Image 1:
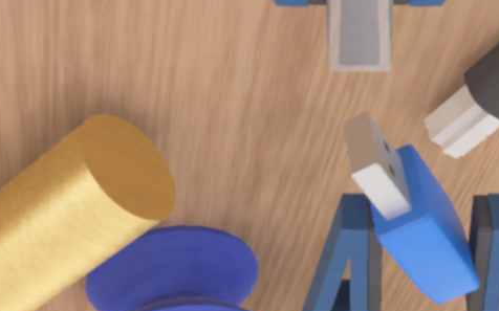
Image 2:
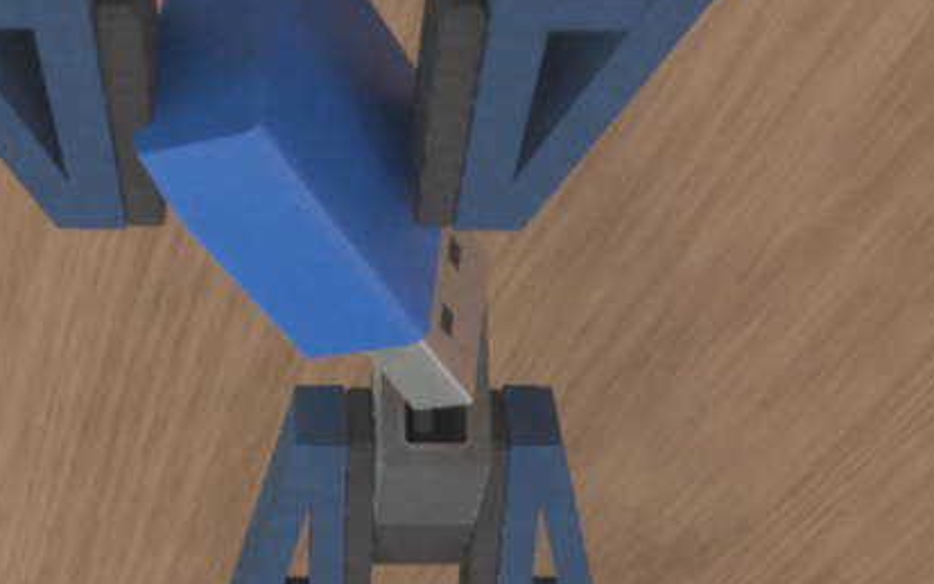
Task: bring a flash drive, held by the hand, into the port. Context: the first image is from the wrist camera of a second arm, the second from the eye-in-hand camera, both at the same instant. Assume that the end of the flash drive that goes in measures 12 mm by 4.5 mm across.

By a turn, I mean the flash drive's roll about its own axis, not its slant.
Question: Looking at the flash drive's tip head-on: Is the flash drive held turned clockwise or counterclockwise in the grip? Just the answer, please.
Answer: Counterclockwise

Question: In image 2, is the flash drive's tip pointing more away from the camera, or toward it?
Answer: Away

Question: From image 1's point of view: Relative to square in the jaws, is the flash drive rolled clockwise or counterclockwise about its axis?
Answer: Counterclockwise

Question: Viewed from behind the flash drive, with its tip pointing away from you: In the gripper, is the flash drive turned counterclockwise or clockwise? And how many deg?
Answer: Clockwise, 8°

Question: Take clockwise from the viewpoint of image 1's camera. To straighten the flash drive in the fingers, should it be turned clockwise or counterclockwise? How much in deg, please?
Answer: Clockwise, 8°
